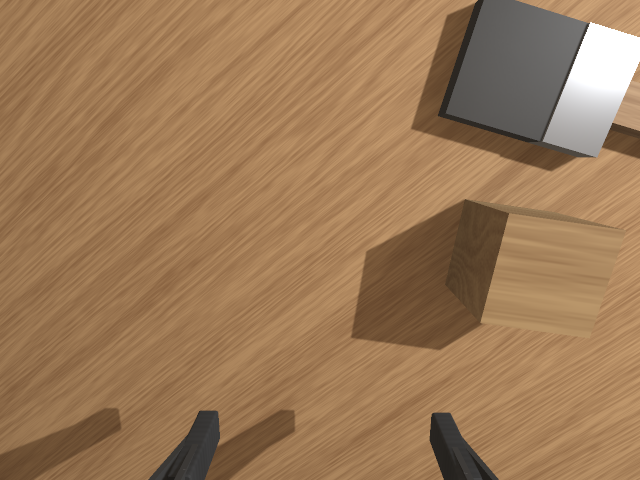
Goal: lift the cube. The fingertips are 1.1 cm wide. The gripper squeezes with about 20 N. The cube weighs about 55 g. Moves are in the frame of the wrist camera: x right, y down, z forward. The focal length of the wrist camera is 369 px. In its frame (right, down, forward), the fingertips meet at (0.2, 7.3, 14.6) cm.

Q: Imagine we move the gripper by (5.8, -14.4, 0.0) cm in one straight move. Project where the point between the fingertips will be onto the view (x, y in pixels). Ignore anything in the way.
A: (470, 60)

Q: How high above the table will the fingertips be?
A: 2.5 cm

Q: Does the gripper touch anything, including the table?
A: Yes.

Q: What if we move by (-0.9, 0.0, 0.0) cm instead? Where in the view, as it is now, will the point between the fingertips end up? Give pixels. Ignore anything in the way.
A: (302, 425)

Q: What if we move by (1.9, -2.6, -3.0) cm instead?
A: (386, 392)
